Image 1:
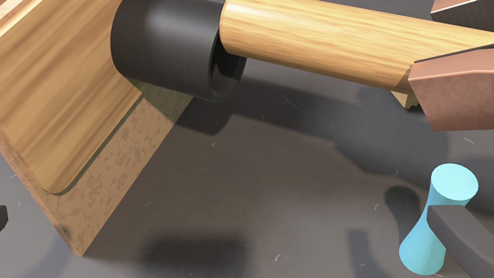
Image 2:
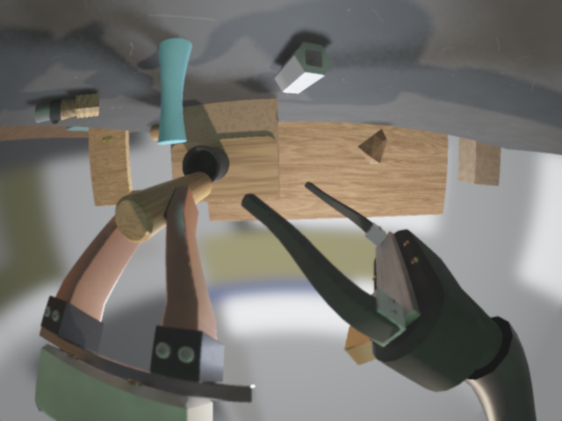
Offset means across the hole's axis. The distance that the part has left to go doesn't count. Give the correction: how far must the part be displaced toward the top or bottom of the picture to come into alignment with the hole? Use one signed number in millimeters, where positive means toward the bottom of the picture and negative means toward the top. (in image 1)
+12.9 mm

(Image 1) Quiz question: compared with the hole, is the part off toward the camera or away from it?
Toward it

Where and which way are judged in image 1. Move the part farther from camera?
Yes
